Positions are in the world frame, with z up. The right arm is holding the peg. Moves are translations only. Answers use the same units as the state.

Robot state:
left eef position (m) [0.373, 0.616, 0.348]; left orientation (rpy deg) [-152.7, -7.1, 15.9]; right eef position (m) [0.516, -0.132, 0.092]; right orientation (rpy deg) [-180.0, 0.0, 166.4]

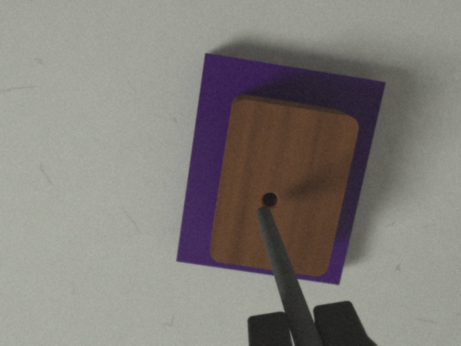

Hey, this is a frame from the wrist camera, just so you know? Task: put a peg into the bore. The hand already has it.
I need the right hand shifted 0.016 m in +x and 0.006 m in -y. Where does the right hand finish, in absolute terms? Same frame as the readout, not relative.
[0.532, -0.138, 0.092]
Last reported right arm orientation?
[-180.0, 0.0, 166.4]
